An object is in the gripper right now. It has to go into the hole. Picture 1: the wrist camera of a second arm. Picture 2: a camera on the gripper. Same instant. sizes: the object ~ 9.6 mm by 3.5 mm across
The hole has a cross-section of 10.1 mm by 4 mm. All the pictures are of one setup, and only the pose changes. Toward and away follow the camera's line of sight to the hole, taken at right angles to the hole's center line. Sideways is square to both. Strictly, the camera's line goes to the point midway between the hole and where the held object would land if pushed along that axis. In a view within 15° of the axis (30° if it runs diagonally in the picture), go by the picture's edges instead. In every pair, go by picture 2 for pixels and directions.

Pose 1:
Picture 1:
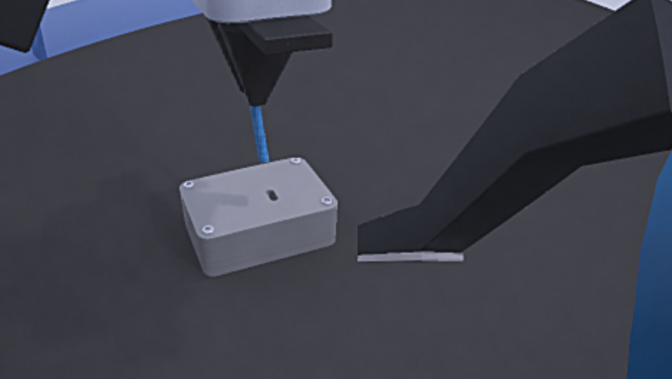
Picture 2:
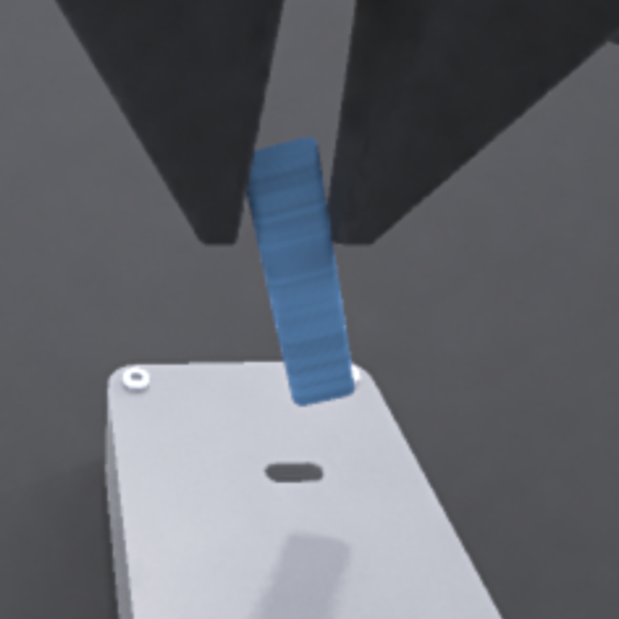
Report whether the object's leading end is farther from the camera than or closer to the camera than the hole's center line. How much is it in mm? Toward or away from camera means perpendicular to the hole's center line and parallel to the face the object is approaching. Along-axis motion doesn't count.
closer, 3.2 mm
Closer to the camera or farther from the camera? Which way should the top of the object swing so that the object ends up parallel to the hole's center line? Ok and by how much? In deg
farther, 9°
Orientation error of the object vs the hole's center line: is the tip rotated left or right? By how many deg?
right, 16°
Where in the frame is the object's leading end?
[323, 393]
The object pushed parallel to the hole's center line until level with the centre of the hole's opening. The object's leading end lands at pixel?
[300, 488]

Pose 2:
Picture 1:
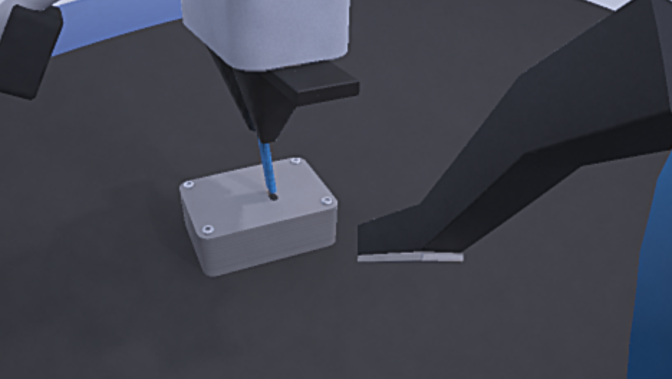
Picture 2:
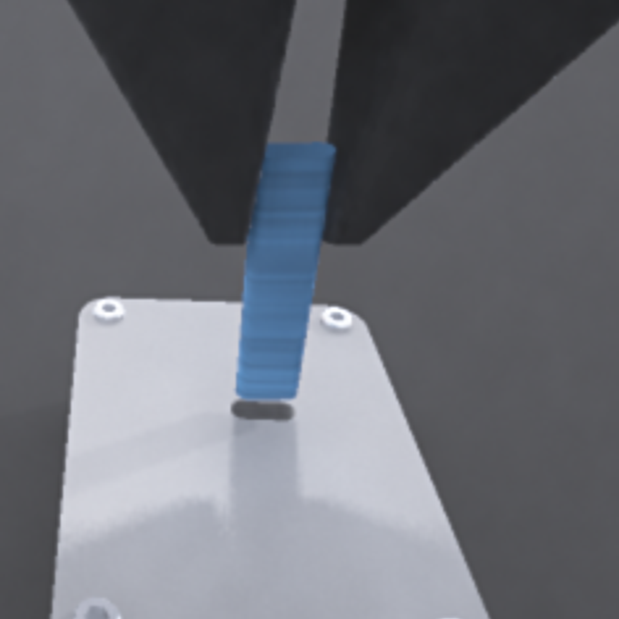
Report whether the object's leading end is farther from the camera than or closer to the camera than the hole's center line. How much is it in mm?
closer, 0.1 mm
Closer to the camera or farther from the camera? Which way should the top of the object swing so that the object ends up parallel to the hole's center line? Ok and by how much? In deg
farther, 6°
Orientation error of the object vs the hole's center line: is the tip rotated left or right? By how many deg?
right, 2°
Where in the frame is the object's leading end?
[266, 391]
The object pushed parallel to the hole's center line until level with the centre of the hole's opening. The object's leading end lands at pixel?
[262, 410]

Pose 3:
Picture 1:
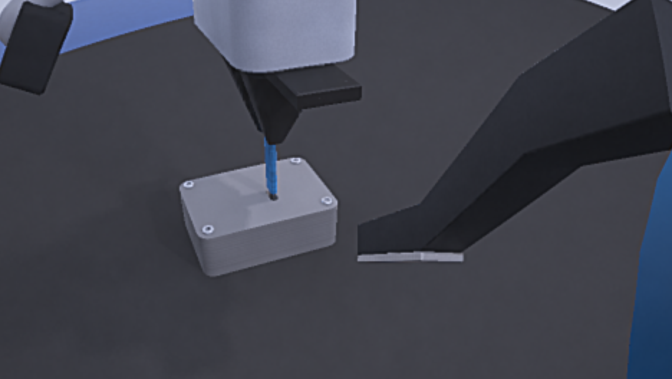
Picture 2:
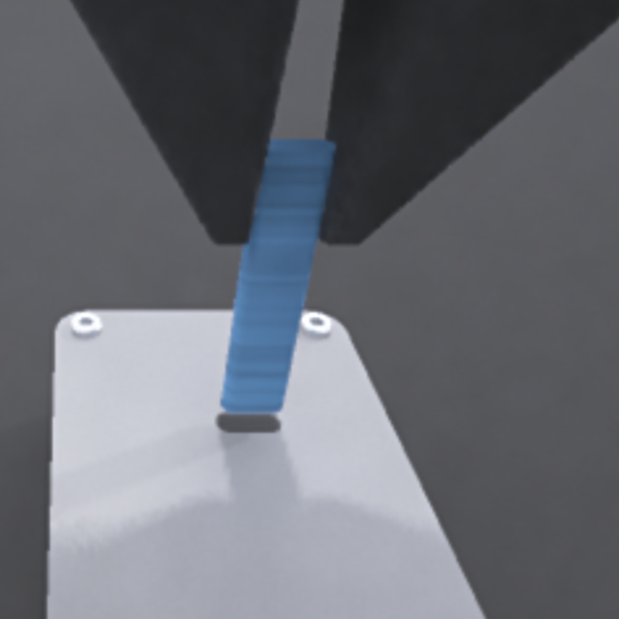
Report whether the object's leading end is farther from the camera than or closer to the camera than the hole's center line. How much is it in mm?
0.0 mm
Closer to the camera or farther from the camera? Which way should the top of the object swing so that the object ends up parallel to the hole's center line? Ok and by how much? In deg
0°
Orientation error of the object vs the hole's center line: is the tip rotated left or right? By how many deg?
0°
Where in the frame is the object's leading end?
[251, 405]
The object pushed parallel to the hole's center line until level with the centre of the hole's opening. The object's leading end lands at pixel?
[248, 422]

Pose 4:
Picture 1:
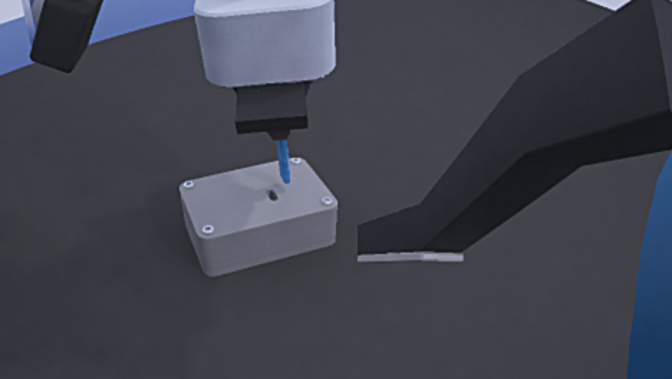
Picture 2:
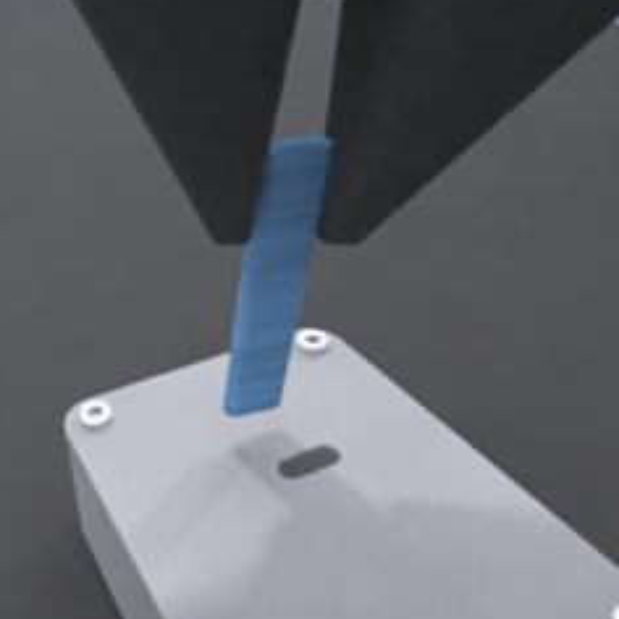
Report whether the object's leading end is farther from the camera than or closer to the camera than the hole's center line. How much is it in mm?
farther, 5.3 mm
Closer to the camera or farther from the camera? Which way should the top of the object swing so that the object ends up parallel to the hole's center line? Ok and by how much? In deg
farther, 2°
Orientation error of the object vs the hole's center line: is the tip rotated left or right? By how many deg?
left, 8°
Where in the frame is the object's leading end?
[251, 405]
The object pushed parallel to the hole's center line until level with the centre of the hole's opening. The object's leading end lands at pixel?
[251, 432]
